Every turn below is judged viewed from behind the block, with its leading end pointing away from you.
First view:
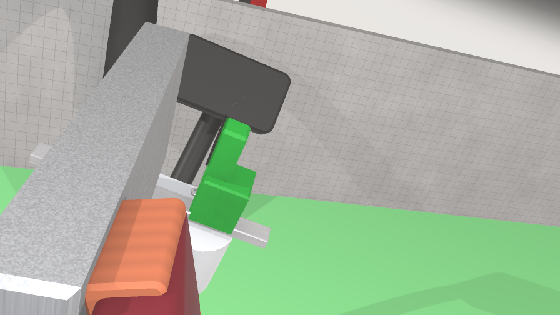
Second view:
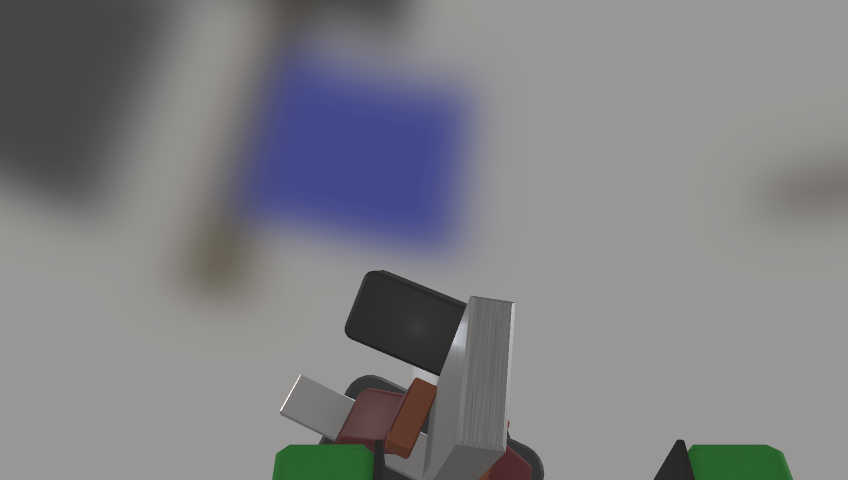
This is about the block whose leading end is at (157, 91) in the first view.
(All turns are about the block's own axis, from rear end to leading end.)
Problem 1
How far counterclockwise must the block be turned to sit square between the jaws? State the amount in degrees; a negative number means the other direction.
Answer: +17
